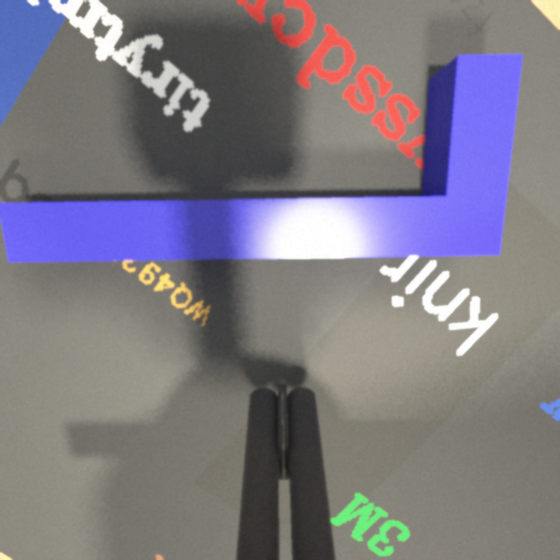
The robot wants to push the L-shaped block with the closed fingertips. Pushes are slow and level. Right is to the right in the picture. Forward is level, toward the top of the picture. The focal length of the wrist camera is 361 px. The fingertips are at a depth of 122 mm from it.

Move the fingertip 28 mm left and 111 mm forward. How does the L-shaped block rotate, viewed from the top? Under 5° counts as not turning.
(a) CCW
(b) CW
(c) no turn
b

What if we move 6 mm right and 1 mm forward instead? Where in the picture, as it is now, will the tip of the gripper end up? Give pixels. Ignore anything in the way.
(300, 398)
